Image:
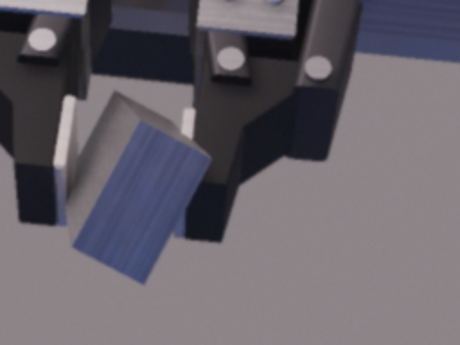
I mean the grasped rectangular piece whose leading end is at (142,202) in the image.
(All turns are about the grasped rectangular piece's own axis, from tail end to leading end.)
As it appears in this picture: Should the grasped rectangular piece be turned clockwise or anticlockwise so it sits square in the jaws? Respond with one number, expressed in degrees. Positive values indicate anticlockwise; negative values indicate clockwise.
23
